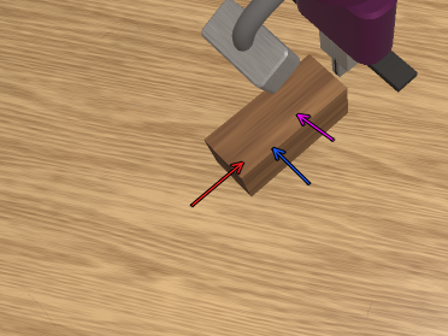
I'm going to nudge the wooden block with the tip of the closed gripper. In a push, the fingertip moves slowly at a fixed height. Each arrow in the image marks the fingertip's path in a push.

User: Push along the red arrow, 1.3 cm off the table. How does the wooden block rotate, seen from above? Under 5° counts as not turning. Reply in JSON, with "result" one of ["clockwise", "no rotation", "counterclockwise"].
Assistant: {"result": "no rotation"}
